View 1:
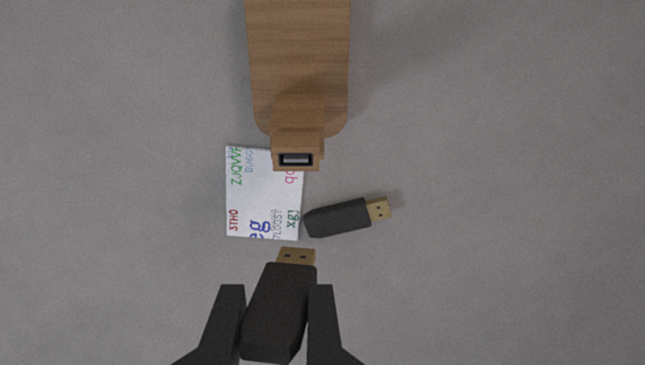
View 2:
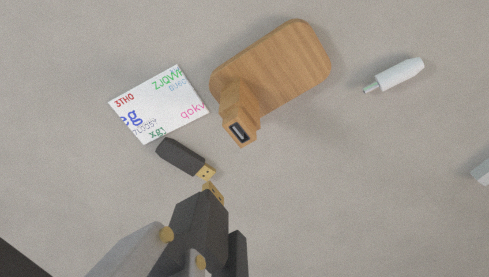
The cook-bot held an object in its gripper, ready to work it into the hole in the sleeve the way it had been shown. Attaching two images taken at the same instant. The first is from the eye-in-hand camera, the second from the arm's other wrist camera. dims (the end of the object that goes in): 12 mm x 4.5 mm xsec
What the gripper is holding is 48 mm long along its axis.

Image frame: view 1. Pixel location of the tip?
[298, 252]
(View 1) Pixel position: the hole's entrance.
[295, 159]
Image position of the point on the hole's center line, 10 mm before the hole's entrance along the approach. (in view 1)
[294, 173]
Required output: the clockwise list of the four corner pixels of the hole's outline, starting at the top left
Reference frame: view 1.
[279, 154], [311, 154], [311, 165], [280, 165]
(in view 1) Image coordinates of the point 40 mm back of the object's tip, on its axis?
[271, 333]
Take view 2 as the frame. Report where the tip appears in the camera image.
[213, 191]
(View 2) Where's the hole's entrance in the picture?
[239, 132]
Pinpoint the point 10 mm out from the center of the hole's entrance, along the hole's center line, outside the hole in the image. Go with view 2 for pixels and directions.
[239, 142]
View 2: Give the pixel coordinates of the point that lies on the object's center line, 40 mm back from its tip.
[208, 245]
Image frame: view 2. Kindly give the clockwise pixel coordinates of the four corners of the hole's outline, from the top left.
[229, 127], [236, 122], [249, 138], [242, 142]
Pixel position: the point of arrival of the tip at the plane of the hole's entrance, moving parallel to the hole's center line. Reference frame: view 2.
[218, 149]
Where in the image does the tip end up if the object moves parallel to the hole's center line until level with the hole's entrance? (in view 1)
[302, 194]
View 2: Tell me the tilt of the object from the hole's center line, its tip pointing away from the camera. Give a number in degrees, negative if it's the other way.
11
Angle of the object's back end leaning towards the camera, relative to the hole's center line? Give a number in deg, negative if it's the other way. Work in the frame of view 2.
11
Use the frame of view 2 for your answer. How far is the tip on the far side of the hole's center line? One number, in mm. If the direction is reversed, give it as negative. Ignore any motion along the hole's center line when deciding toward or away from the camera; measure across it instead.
12
